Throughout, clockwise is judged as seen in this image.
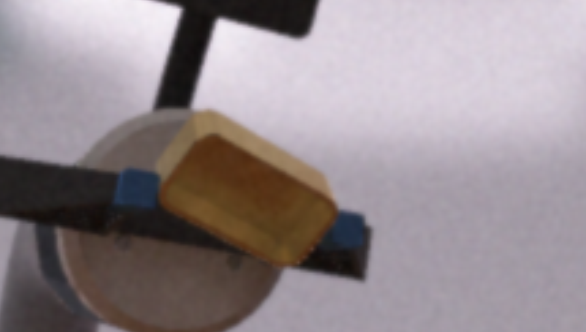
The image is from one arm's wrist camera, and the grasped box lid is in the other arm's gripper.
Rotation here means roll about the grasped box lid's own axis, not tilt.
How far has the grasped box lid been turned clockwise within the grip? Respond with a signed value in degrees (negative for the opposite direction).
19

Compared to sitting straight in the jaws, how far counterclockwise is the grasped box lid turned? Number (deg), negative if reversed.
-19
